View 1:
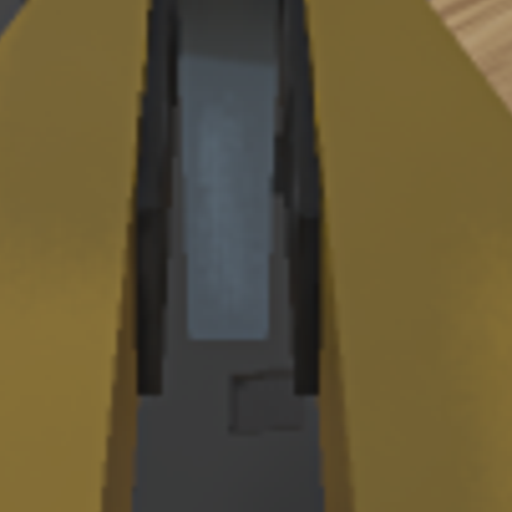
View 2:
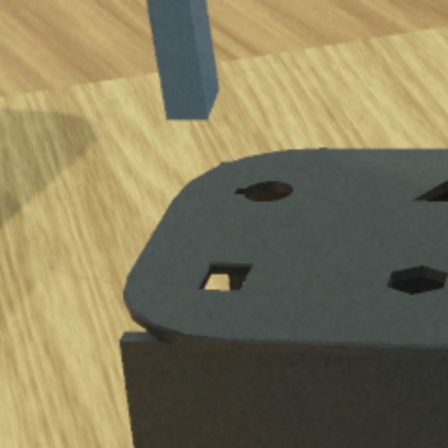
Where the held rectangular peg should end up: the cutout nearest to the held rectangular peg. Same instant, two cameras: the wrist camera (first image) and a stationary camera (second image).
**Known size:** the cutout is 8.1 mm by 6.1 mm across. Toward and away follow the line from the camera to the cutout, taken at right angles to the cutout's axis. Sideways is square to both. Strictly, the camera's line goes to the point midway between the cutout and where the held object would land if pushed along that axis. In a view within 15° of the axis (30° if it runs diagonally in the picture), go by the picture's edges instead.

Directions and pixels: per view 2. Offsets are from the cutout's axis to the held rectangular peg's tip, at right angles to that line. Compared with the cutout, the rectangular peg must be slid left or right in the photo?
Right

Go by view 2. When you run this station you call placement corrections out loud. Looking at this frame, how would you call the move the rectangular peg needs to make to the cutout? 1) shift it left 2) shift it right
2

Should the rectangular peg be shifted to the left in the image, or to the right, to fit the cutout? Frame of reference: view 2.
It should be shifted to the right.

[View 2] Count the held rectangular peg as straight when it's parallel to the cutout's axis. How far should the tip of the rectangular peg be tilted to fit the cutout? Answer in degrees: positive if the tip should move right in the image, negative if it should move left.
-3°

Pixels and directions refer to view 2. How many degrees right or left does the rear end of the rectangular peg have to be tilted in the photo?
3° right.

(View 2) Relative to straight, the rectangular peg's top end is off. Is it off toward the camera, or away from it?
toward

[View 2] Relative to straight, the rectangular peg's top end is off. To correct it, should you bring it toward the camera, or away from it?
away
